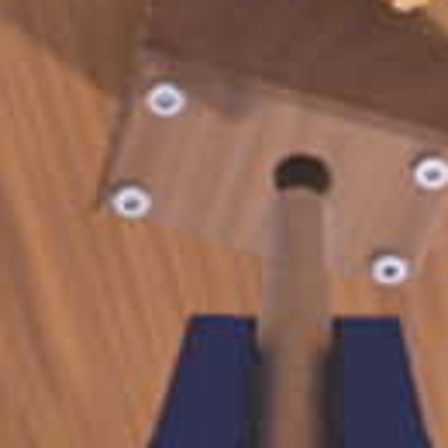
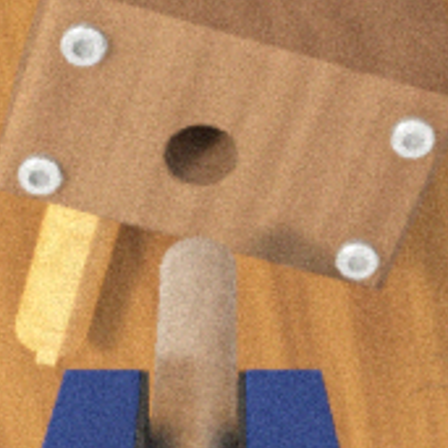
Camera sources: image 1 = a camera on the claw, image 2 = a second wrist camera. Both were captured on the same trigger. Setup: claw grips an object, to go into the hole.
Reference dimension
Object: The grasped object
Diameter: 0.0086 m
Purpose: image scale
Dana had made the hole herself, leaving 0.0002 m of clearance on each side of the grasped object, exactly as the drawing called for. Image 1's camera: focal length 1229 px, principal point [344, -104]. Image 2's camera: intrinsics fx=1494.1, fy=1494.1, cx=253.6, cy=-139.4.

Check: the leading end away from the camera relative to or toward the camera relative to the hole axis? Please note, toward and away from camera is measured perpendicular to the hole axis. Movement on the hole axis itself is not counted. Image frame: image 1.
Toward
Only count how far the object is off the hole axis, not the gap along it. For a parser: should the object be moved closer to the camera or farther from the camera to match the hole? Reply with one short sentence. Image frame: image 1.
It should be moved farther from the camera.
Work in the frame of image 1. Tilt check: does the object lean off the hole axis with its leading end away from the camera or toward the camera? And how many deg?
0.0°
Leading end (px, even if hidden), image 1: [299, 208]
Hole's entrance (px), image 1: [301, 179]
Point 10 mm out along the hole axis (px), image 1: [300, 222]
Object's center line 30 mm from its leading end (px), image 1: [294, 373]
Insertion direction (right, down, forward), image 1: [-0.01, -0.41, 0.91]
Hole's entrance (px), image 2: [201, 156]
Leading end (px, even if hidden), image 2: [199, 262]
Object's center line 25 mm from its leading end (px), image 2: [194, 425]
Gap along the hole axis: 13.5 mm
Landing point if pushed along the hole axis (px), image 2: [201, 191]
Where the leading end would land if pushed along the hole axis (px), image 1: [301, 150]
